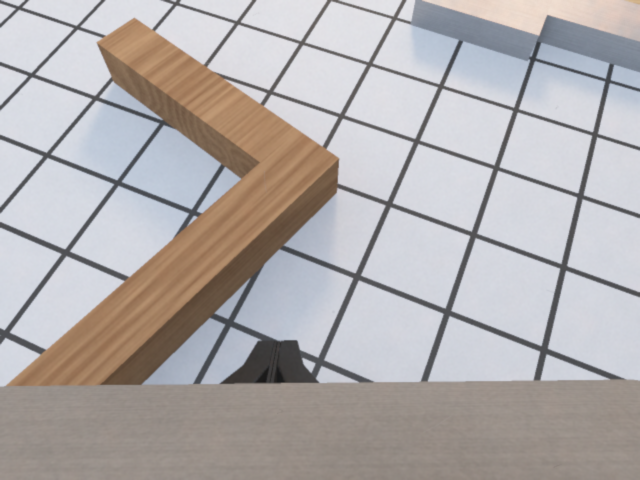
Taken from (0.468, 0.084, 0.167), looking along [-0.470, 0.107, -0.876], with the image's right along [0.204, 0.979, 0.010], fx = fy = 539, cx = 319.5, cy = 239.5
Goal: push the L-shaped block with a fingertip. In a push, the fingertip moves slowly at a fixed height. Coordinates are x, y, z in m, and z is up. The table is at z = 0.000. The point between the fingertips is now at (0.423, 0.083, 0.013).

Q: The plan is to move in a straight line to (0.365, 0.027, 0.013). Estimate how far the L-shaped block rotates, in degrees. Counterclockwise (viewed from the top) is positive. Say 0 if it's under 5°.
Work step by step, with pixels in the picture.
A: The push goes from (278, 365) to (80, 226).
In the picture, it goes mostly left.
The center of mass is at (195, 196). Projected to the push's height, it's at (194, 191).
The push's line passes below the center of mass.
Pushing left, below the center of mass, turns it clockwise.
Answer: -36
